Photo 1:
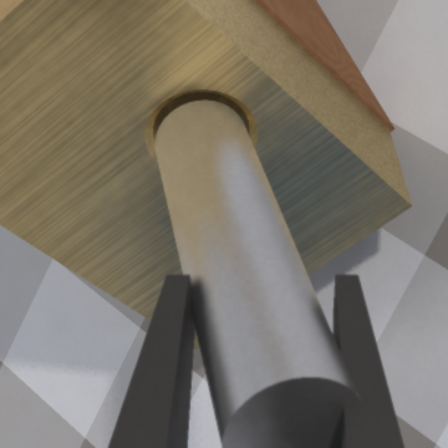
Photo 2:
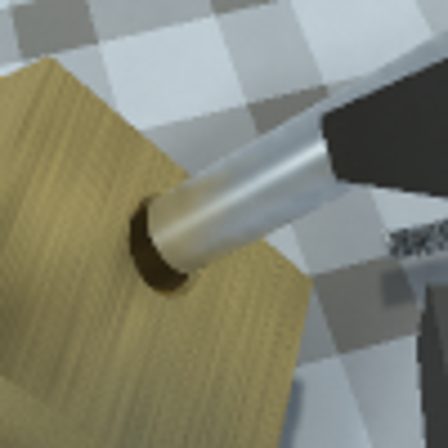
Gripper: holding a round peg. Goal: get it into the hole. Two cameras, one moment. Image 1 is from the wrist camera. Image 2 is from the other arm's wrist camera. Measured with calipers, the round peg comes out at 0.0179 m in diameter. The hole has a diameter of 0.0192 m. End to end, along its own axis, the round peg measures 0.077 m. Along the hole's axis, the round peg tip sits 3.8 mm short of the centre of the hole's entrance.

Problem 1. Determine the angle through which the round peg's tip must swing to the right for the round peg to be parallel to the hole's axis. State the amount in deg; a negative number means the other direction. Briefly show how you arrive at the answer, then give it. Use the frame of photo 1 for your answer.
Tip at [201, 142]
50 mm back along its center line: [252, 300]
If it were straight, that would be at [208, 348]
The difference has a component of 44.6 px to the right
At about 6.75 px/mm, that's 44.6 / 6.75 = 6.6 mm
Its back end leans asin(6.6 / 50) = 8° that way, so its tip points to the left
Answer: +8
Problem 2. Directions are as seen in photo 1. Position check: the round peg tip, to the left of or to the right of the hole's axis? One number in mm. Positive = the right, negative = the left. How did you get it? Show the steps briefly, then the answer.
Tip at [201, 142], hole at [201, 136]
Gap along the axis ≈ 3.8 mm
Pushed straight in, it lands at [201, 130]
Its miss has a component of 0.5 px to the left
Scale that way ≈ 5.09 px/mm
Offset = 0.5 / 5.09 = 0.1 mm
Answer: -0.1
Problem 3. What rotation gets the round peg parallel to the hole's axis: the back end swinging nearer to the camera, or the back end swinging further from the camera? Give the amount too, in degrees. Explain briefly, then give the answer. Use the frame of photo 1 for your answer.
If it were straight, the round peg would be seen about 38° from end-on
It's seen about 29° from end-on
Its back end leans 38 - 29 = 9° nearer to the camera, so its tip points further from the camera
Answer: 9° further
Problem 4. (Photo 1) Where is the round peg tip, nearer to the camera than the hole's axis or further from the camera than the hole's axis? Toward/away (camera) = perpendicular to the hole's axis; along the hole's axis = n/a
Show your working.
Photo 1: tip at [201, 142], hole at [201, 136]
Photo 2: tip at [177, 234], hole at [166, 245]
Let g be the gap along the axis, d the offset away from photo 1's camera, and s the offset to the right in photo 1
s ≈ -0.1 mm
In photo 1 it looks 1.2 mm out along the axis: 0.61 g + 0.79 d = 1.2
In photo 2 it looks -1.5 mm across the axis (down is positive): 1.0 d - 0.08 s = -1.5
Solving: g = 3.9 mm, d = -1.5 mm
Answer: Nearer
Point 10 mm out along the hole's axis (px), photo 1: [202, 168]
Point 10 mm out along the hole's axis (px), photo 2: [201, 235]
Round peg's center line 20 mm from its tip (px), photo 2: [248, 194]
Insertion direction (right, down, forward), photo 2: [-0.74, 0.29, 0.61]
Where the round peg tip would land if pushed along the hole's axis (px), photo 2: [164, 238]
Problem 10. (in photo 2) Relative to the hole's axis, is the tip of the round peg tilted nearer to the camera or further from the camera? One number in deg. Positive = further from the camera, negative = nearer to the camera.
-7
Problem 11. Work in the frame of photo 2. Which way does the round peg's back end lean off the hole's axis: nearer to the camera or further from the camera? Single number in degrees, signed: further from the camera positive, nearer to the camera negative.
+7
